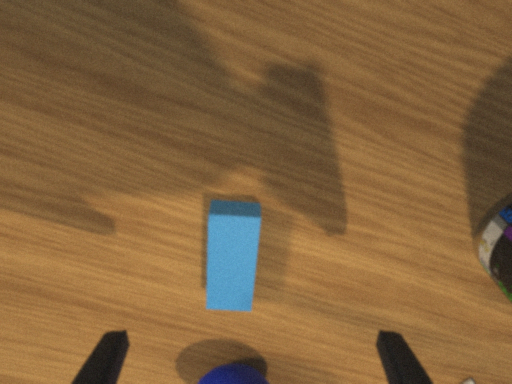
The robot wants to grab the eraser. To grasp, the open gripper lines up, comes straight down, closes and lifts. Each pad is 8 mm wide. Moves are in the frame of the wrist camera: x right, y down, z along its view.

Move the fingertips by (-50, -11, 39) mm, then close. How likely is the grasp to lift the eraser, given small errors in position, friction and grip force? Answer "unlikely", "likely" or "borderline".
unlikely
